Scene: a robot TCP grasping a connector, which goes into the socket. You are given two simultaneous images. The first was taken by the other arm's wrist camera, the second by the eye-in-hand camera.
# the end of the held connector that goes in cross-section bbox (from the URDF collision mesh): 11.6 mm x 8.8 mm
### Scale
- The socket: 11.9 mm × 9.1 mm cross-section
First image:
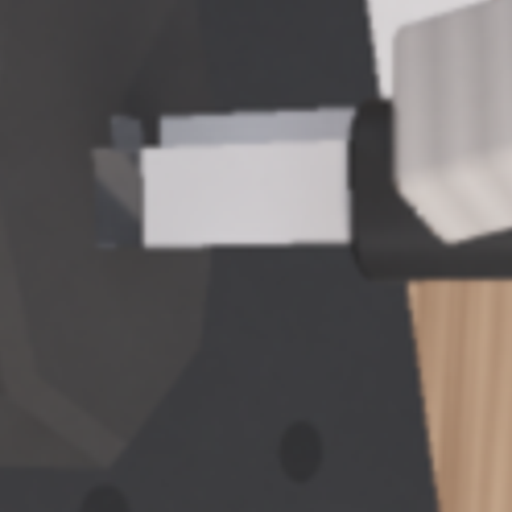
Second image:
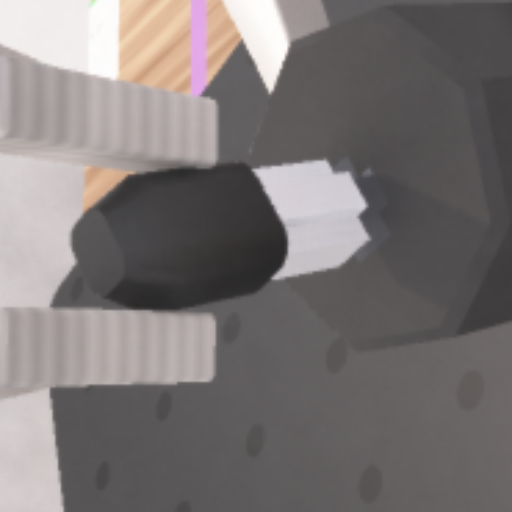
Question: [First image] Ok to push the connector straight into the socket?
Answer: Yes. It's lined up and straight, so slide it straight in.

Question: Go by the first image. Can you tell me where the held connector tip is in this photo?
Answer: (172, 197)

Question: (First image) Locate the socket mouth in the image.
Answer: (128, 197)

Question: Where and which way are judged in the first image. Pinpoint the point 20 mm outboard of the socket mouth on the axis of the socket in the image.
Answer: (401, 188)

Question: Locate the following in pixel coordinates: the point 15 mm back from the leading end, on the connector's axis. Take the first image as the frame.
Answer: (377, 190)

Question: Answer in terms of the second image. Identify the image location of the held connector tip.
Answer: (334, 213)

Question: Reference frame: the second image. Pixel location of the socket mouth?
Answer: (353, 209)

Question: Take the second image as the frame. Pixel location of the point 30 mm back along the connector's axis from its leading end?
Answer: (145, 244)

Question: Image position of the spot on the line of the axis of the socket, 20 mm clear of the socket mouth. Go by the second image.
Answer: (235, 229)

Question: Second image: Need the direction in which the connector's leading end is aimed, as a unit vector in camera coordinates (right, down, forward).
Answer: [0.68, -0.18, 0.71]

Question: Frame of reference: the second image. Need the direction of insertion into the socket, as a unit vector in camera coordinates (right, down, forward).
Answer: [0.68, -0.18, 0.71]

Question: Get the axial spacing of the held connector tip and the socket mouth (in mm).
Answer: 3 mm

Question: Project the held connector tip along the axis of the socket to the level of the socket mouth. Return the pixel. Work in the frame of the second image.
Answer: (352, 209)

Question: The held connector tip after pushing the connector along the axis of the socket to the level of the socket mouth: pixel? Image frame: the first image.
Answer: (128, 198)

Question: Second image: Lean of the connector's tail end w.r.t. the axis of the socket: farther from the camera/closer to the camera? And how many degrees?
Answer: 0 degrees
